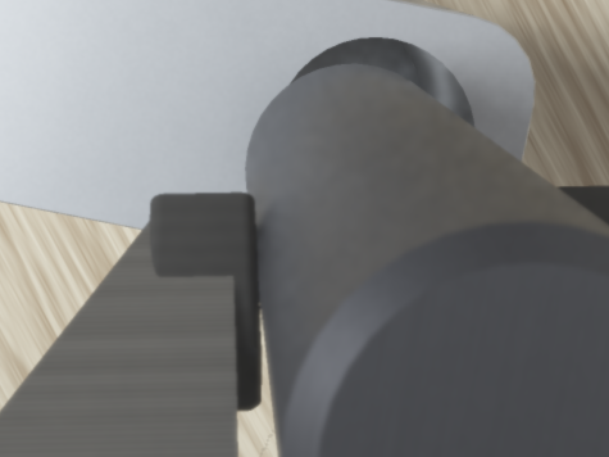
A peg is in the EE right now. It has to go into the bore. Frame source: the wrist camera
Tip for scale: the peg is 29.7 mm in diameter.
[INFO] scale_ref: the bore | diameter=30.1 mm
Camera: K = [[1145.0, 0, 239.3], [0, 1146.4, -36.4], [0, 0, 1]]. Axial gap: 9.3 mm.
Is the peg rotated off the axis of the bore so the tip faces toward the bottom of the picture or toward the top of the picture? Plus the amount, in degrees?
0.0°
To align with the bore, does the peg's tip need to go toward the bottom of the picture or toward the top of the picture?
Up
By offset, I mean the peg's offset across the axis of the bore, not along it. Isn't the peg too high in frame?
No
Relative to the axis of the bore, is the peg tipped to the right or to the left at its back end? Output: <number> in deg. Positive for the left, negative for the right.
0.0
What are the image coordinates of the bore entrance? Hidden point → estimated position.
x=374, y=138
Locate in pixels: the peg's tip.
x=350, y=167
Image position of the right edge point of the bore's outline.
x=475, y=137
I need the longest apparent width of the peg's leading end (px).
183 px
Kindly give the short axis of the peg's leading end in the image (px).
180 px
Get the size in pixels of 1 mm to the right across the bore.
6.7
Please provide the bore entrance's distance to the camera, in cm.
17.3 cm
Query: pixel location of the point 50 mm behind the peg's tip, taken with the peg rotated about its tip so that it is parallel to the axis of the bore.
x=411, y=270
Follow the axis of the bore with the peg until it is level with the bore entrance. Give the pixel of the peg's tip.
x=343, y=155
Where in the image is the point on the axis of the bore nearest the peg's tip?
x=383, y=149
